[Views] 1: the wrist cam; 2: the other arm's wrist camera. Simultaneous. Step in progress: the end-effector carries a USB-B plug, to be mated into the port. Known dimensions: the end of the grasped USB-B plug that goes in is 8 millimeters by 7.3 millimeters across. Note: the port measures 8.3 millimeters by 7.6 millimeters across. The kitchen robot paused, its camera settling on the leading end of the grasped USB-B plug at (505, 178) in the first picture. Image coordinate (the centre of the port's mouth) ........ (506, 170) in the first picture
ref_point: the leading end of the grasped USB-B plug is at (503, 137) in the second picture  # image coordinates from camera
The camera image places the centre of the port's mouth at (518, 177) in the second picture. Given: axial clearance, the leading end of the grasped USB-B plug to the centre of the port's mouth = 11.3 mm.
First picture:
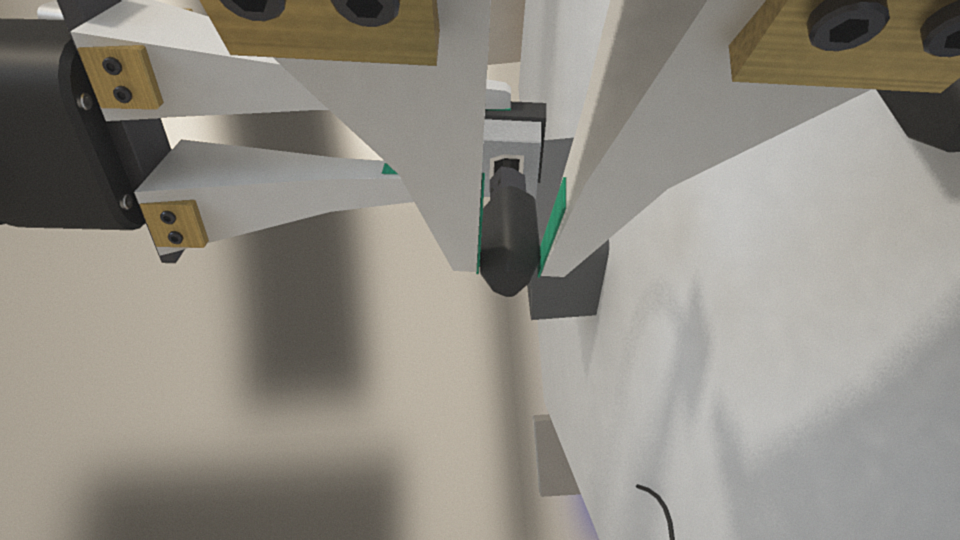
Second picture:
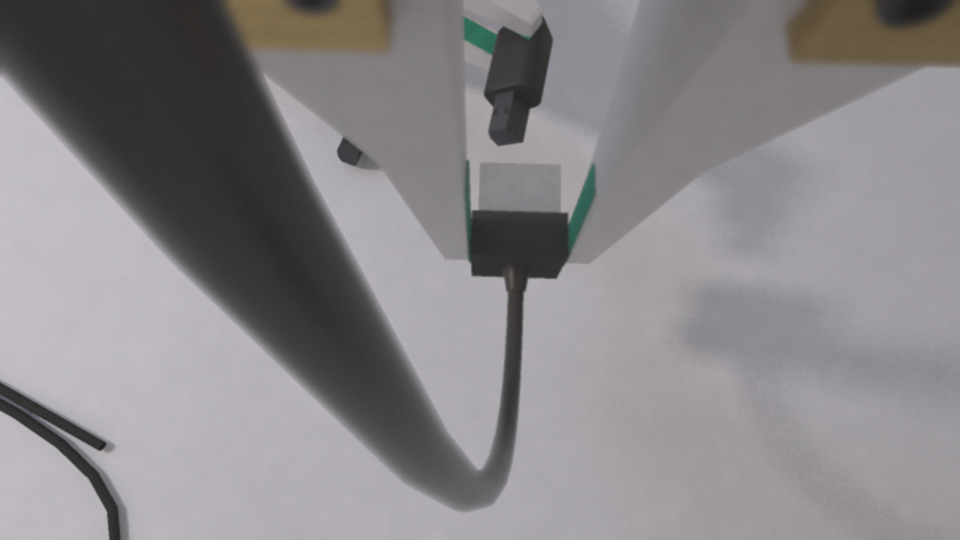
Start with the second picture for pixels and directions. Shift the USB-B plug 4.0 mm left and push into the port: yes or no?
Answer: No. That move goes the wrong way. Swing the USB-B plug's tail end 9 degrees left and 5 degrees towards the camera, pivoting on its tip. Turn it 33 degrees counterclockwise, as seen from its tail end. Move the USB-B plug 4.0 mm right. Then push it straight in.
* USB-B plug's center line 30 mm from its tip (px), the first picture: (509, 257)
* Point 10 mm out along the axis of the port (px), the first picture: (504, 188)
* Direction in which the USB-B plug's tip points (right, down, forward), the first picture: [0.01, -0.75, 0.66]
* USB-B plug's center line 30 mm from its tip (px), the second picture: (523, 45)
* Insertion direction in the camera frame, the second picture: [-0.04, 0.97, -0.24]
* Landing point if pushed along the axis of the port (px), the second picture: (502, 177)
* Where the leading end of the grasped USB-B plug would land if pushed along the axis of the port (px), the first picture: (507, 158)

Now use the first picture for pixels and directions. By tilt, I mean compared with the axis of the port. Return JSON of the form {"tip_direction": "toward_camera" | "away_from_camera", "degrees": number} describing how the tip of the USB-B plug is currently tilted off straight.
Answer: {"tip_direction": "toward_camera", "degrees": 9}

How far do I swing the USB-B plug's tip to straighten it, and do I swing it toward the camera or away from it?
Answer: 9°, away from the camera
